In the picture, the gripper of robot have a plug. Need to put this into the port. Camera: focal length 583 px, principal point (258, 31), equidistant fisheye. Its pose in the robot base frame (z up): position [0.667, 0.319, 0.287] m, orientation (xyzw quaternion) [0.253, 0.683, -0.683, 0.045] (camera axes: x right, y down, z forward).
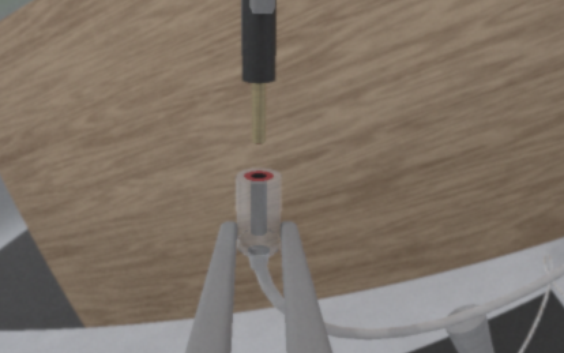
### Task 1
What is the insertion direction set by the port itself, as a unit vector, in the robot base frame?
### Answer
[0.37, -0.17, -0.91]
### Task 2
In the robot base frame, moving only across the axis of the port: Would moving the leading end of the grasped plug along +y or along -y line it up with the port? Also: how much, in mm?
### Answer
0.0 mm
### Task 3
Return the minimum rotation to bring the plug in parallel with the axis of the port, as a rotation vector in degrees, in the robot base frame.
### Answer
[0, 0, 0]
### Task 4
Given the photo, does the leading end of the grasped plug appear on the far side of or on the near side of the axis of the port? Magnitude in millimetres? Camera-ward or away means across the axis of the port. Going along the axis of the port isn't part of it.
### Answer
0.0 mm
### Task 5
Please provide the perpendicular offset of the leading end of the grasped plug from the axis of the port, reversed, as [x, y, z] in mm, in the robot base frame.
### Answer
[0.0, 0.0, 0.0]
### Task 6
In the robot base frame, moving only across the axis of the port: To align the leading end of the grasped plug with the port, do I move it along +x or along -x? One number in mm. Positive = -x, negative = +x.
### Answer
0.0
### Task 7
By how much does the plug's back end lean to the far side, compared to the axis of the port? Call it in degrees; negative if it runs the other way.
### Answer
0.0
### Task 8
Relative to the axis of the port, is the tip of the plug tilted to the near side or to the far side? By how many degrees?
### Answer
0.0°
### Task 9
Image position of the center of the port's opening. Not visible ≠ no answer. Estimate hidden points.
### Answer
(258, 175)
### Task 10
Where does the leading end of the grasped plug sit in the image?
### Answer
(258, 142)
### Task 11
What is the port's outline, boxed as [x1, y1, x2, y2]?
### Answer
[250, 173, 267, 178]
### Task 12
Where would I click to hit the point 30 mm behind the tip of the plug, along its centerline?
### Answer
(258, 36)
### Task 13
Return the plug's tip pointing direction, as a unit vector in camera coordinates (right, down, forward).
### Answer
[0.00, 0.99, 0.12]
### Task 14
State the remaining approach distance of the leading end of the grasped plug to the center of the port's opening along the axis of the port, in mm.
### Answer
9.9 mm
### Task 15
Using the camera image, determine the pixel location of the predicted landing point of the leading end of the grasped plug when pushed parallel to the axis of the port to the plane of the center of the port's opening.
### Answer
(258, 175)
